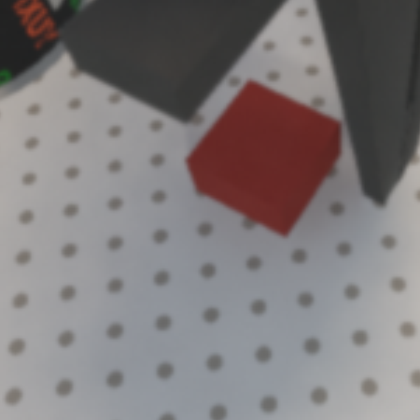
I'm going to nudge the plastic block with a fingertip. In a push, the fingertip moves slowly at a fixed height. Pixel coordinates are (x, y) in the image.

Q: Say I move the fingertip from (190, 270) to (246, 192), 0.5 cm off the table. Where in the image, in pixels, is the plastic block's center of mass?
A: (267, 156)

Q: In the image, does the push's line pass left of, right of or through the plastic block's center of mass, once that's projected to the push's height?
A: Through it

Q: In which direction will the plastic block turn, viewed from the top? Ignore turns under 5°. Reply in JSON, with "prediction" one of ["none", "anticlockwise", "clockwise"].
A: {"prediction": "none"}
